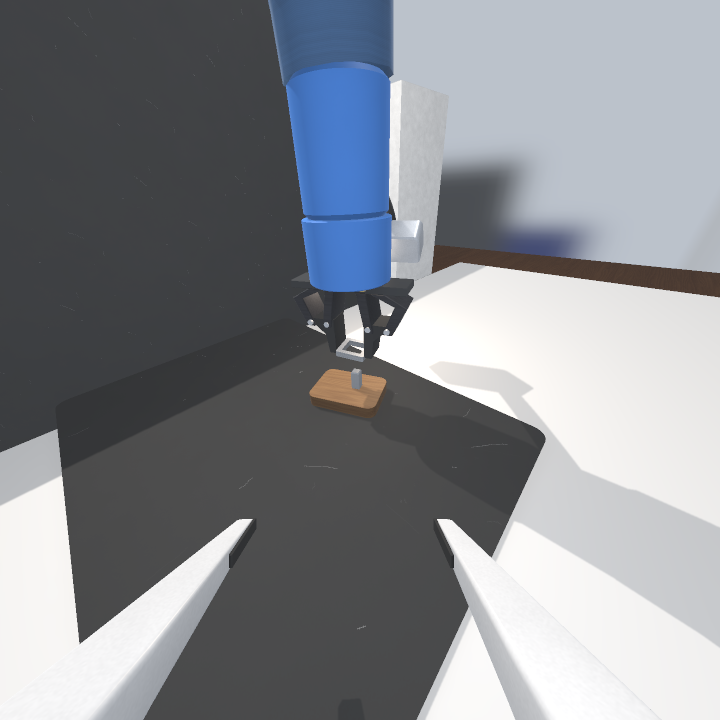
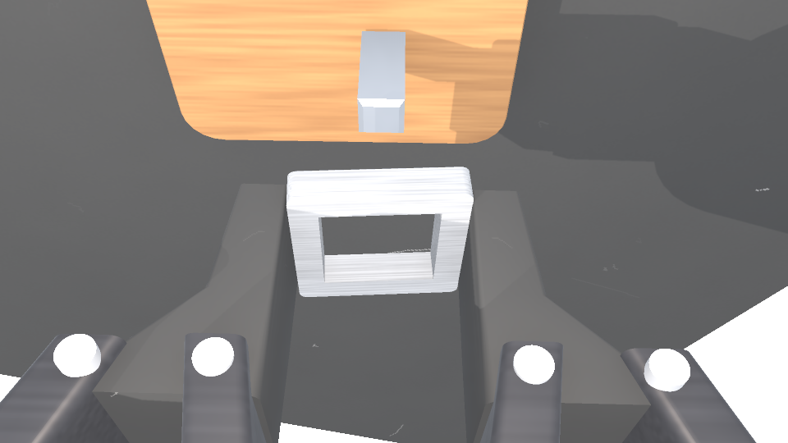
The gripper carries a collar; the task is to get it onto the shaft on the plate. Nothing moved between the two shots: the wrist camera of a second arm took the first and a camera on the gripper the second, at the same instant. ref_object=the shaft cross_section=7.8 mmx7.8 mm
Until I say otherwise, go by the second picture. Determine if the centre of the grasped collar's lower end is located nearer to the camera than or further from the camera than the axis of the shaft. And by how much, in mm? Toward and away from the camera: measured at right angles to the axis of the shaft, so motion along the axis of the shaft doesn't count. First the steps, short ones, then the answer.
The second picture: leading end at (378, 222), shaft at (381, 120)
The first picture: leading end at (354, 351), shaft at (356, 370)
Let g be the gap along the axis, d the offset away from the second picture's camera, and s the offset to the right in the second picture
s ≈ 0.1 mm
In the second picture it looks 15.2 mm out along the axis: 0.7 g + 0.71 d = 15.2
In the first picture it looks 16.7 mm out along the axis: 0.82 g - 0.52 d - 0.24 s = 16.7
Solving: g = 20.9 mm, d = 0.8 mm
Answer: further, 0.8 mm
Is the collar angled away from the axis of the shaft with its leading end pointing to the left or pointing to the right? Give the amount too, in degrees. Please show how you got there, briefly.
Leading end at (378, 222)
10 mm back along its center line: (381, 278)
If it were straight, that would be at (376, 277)
The difference has a component of 5.1 px to the right
At about 7.03 px/mm, that's 5.1 / 7.03 = 0.7 mm
Its back end leans asin(0.7 / 10) = 4° that way, so its leading end points to the left
Answer: left, 4°
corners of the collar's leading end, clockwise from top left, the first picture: (347, 342), (372, 347), (362, 362), (335, 356)
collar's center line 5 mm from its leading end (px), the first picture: (354, 347)
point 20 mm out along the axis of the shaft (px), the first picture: (354, 352)
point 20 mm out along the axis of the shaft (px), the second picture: (377, 214)
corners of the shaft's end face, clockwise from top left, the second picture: (362, 106), (399, 107), (398, 132), (363, 132)
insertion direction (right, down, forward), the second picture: [0.01, -0.79, 0.61]
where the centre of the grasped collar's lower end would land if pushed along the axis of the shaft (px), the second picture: (381, 123)
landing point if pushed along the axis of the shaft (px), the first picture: (355, 371)
